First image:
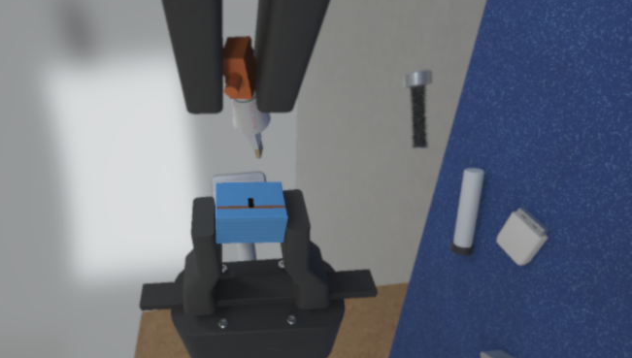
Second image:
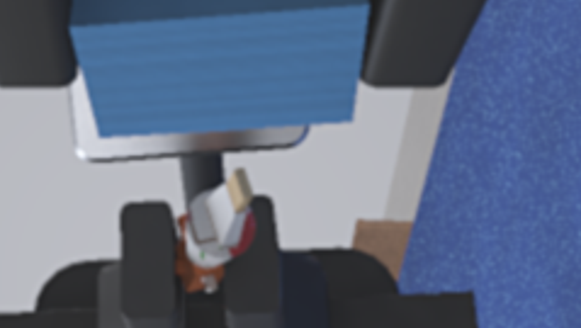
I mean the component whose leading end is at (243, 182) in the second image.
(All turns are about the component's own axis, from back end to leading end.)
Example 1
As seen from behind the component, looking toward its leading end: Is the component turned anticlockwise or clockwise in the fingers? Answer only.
Clockwise

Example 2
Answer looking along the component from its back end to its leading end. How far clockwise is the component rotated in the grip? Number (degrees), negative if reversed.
15

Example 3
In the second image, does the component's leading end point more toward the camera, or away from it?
Toward

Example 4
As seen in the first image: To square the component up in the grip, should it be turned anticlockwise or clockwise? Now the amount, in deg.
Anticlockwise, 15 deg

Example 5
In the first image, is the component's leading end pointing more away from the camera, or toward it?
Away
